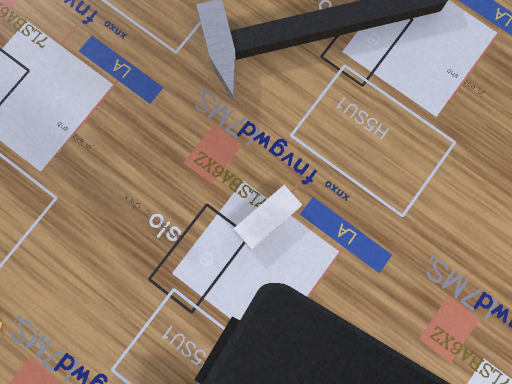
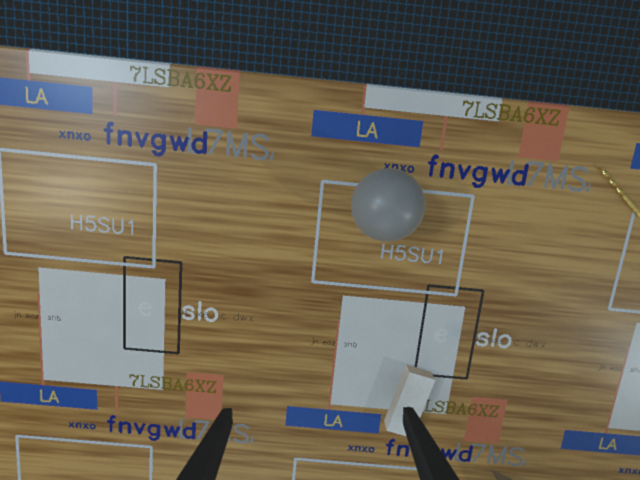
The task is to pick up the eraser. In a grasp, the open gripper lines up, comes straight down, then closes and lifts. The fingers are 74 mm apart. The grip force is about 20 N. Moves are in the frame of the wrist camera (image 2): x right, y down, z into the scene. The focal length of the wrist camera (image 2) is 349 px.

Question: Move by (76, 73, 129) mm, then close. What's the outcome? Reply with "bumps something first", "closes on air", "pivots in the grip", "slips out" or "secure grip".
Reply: secure grip

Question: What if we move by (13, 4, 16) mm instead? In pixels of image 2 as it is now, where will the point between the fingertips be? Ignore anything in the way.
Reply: (345, 406)

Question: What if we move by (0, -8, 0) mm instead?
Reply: (317, 396)

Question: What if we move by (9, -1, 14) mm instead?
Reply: (337, 397)

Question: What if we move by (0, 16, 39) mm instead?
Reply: (318, 408)

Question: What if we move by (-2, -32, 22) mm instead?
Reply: (314, 327)

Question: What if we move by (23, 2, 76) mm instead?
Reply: (354, 359)

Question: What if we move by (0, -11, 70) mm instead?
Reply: (318, 341)

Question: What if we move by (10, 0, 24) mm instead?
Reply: (336, 391)
